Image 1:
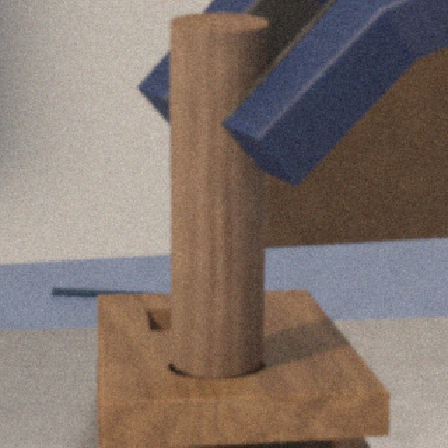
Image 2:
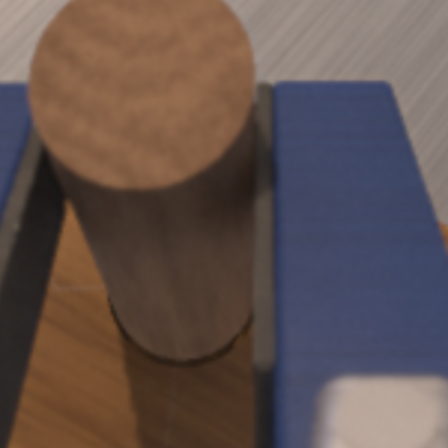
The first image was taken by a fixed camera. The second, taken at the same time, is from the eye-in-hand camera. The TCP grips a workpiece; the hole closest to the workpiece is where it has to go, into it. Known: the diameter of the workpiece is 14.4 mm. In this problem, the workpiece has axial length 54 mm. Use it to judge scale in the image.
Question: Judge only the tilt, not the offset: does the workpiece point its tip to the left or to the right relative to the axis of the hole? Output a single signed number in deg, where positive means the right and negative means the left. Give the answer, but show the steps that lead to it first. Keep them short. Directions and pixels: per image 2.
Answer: Tip at (184, 279)
50 mm back along its center line: (146, 96)
If it were straight, that would be at (267, 184)
The difference has a component of 120.9 px to the left
At about 15.27 px/mm, that's 120.9 / 15.27 = 7.9 mm
Its tail end leans asin(7.9 / 50) = 9° that way, so its tip points to the right
So: +9
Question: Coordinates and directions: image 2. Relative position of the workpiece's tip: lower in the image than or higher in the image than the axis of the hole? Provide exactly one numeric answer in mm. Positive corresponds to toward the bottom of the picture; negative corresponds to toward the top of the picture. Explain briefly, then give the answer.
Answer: Tip at (184, 279), hole at (185, 282)
Gap along the axis ≈ 1.5 mm
Pushed straight in, it lands at (183, 281)
Its miss has a component of 0.4 px toward the top of the picture
Scale that way ≈ 10.81 px/mm
Offset = 0.4 / 10.81 = 0.0 mm
So: 0.0
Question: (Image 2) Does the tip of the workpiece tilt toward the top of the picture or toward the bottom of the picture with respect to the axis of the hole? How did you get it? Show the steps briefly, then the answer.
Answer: Tip at (184, 279)
50 mm back along its center line: (146, 96)
If it were straight, that would be at (267, 184)
The difference has a component of 86.8 px toward the top of the picture
At about 15.63 px/mm, that's 86.8 / 15.63 = 5.6 mm
Its tail end leans asin(5.6 / 50) = 6° that way, so its tip points toward the bottom of the picture
So: down
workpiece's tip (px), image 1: (217, 356)
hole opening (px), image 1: (216, 366)
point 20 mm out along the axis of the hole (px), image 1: (218, 240)
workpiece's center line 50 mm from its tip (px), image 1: (219, 46)
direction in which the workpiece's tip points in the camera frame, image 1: [-0.04, 0.97, 0.26]
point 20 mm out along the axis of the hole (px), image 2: (210, 253)
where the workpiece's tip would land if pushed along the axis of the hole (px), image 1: (217, 366)
